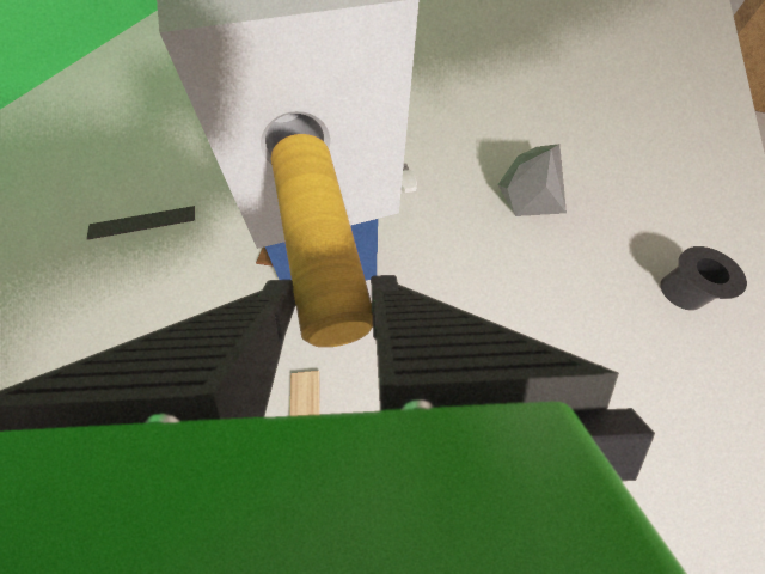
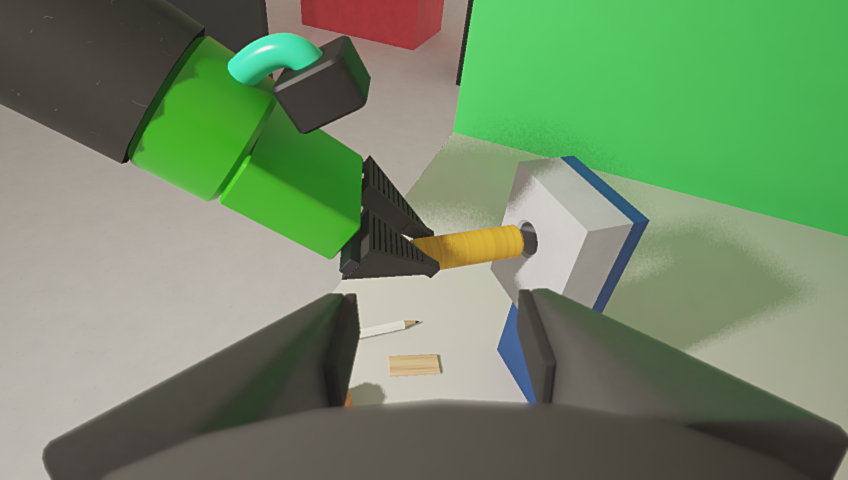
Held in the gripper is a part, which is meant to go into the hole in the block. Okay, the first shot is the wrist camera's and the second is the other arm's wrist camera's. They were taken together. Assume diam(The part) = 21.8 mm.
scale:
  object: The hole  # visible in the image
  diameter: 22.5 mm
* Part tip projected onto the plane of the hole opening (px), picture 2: x=526, y=238
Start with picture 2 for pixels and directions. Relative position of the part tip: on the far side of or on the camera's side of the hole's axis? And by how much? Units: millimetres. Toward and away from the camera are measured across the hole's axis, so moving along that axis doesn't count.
Camera's side, 0.2 mm
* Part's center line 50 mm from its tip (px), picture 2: x=445, y=251
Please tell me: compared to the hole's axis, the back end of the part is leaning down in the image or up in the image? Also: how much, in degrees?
Up, 1°
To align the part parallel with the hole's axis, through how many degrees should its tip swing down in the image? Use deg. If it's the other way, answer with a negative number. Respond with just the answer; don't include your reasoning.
-1
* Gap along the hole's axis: 6.9 mm
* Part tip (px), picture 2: x=517, y=240
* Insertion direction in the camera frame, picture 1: [-0.33, -0.81, 0.48]
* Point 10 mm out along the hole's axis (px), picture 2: x=513, y=241
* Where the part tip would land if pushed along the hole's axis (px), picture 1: x=296, y=143
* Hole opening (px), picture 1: x=296, y=144
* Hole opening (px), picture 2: x=526, y=239
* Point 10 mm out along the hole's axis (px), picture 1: x=302, y=161
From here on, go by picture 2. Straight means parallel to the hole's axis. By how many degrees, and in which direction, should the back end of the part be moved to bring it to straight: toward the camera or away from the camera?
5°, toward the camera
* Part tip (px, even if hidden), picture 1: x=300, y=155
